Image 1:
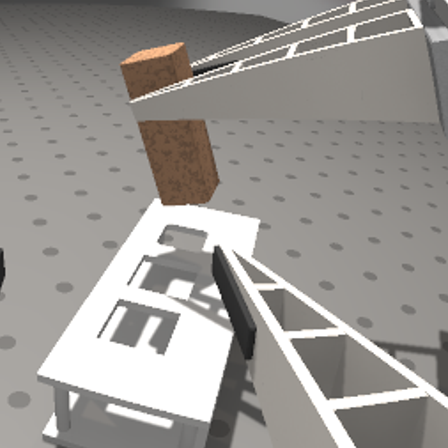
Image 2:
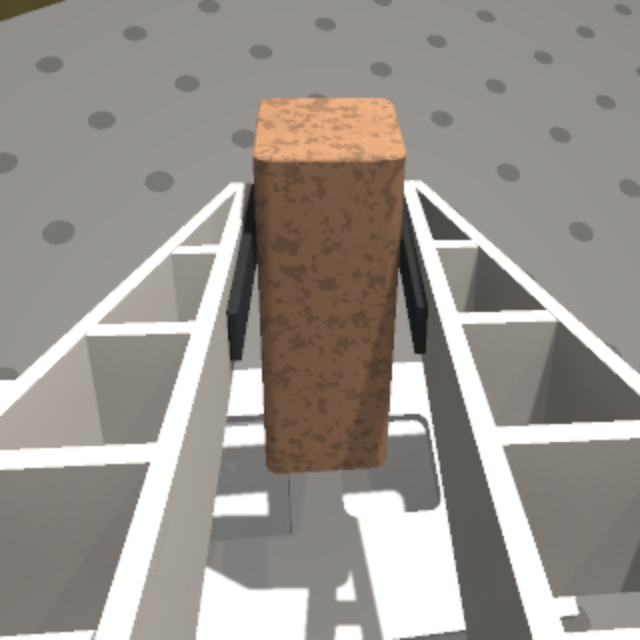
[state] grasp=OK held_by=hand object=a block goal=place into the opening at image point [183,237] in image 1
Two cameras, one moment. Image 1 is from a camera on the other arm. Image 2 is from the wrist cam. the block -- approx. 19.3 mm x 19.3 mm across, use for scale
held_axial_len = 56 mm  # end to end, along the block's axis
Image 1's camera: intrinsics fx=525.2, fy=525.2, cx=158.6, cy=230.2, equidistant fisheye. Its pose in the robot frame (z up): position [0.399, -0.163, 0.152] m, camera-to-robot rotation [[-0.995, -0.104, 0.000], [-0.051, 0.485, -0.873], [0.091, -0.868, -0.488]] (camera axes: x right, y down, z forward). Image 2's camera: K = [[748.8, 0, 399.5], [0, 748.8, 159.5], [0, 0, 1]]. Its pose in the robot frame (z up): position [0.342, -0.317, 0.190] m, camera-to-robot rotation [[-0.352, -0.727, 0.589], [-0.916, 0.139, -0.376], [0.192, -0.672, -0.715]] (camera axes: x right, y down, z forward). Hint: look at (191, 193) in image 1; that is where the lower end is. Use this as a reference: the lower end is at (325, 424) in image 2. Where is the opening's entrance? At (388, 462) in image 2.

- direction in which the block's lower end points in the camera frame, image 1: [0.26, 0.85, 0.46]
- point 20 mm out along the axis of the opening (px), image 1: (188, 196)
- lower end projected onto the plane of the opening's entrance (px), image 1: (182, 258)
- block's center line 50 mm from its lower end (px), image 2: (328, 164)
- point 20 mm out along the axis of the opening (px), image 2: (407, 421)
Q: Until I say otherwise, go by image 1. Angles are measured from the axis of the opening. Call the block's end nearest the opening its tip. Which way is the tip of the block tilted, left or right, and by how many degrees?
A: Right, 20 degrees
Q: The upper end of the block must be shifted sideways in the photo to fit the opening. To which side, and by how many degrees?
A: Right, 20°
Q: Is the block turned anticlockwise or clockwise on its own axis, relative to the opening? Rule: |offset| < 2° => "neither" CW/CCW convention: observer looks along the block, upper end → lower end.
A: clockwise
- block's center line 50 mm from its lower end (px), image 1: (157, 68)
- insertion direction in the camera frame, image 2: [-0.19, 0.67, 0.72]
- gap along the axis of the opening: 29.6 mm
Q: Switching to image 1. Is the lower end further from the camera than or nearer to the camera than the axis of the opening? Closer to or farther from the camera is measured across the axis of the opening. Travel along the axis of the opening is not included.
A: nearer
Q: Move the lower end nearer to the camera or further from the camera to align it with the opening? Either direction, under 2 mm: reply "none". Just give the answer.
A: further
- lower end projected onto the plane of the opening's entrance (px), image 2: (307, 487)
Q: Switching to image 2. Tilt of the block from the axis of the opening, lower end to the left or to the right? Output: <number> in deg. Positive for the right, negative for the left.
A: 13
